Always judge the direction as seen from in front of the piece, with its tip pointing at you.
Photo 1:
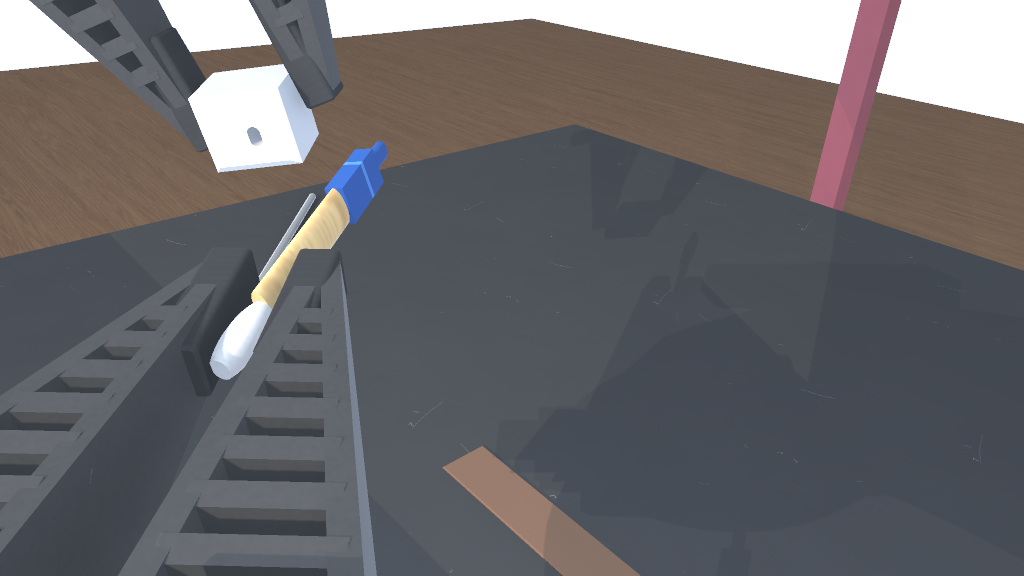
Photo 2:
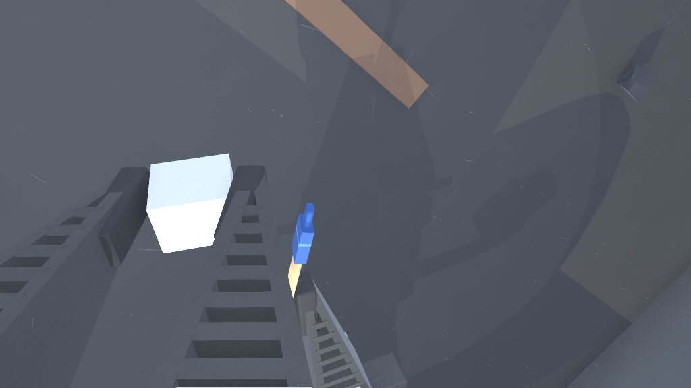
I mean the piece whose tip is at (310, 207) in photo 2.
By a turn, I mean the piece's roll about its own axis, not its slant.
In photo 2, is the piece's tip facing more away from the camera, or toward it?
Toward

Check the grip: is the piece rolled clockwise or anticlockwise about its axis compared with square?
Clockwise
